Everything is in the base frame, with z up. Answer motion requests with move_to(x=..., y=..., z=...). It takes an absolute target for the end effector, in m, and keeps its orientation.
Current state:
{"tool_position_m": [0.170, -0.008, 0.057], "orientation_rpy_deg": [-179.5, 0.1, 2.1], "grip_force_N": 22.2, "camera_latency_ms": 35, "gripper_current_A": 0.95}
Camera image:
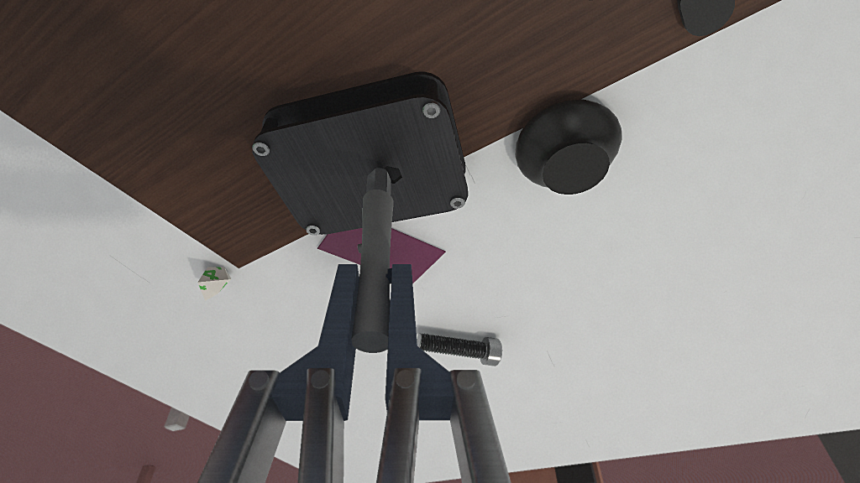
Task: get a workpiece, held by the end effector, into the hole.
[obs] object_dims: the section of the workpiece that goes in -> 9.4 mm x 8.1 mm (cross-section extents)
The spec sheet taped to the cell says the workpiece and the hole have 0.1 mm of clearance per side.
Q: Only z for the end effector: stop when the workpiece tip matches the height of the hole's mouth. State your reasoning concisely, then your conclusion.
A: Now at [0.170, -0.008, 0.057]
Move by [0.000, 0.000, -0.003]
x: 0.170 + 0.000 = 0.170
y: -0.008 + 0.000 = -0.008
z: 0.057 - 0.003 = 0.054
Answer: move_to(x=0.170, y=-0.008, z=0.054)
